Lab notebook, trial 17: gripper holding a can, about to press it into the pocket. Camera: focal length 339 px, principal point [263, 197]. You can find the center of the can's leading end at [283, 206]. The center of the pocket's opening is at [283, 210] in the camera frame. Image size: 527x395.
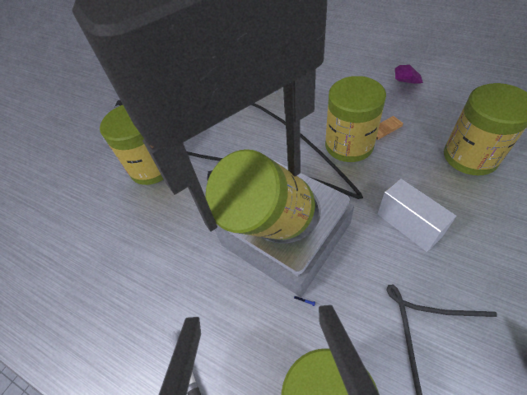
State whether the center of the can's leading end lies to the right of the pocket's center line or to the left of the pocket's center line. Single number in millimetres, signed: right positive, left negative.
0.8

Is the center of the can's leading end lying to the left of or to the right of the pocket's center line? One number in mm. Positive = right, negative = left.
0.8

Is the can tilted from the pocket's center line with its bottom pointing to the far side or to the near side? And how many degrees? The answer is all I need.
Far side, 22°

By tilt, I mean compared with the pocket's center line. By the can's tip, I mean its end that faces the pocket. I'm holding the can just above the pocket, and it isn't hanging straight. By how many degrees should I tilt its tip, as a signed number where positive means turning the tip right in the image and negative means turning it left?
-22°

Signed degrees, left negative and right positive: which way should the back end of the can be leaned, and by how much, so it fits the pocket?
+22°

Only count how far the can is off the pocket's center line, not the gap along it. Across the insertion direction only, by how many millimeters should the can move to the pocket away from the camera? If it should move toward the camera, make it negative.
+6.1 mm

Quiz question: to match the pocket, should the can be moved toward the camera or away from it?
Away from it

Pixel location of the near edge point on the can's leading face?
[291, 236]

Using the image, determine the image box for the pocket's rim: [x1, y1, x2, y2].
[248, 182, 318, 241]

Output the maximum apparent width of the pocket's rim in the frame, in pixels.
70 px

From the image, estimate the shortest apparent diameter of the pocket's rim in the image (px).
59 px

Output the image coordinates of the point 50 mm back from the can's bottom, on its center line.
[261, 198]

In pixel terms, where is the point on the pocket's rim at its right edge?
[318, 207]

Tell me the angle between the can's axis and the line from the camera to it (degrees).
24°

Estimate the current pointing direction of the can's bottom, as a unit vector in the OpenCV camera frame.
[0.43, 0.17, 0.88]

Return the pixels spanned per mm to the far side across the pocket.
0.8

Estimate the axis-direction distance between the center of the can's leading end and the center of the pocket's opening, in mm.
15.3 mm

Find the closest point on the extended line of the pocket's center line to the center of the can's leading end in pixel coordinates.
[282, 201]

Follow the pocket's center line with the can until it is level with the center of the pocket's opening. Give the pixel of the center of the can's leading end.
[284, 215]

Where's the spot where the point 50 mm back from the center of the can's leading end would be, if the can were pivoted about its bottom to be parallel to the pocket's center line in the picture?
[280, 174]
